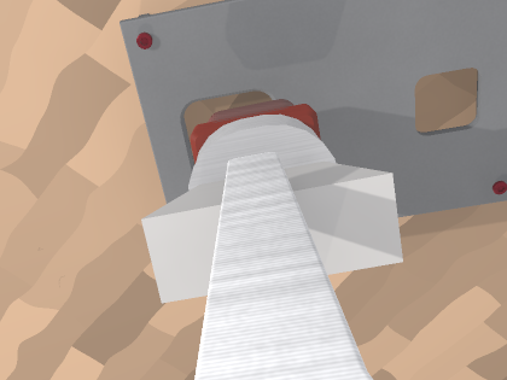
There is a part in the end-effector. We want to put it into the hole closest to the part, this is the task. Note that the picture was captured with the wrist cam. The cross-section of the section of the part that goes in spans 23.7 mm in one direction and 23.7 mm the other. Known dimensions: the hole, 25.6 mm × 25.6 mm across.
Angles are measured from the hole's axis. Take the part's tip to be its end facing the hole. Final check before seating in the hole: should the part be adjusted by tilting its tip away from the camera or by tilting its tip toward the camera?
It should be adjusted by tilting its tip 15° toward the camera.
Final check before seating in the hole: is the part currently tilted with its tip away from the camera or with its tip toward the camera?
It is tilted with its tip 15° away from the camera.
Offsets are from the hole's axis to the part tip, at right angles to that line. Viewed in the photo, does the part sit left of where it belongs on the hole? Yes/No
No
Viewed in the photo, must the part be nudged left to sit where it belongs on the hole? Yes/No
Yes
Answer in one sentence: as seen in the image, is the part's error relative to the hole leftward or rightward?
Its error is rightward.
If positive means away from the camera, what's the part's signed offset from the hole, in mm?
-1.8 mm
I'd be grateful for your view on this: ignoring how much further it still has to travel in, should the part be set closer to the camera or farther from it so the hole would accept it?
farther
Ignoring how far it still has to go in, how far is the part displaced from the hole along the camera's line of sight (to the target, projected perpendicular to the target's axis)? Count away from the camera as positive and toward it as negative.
-1.8 mm
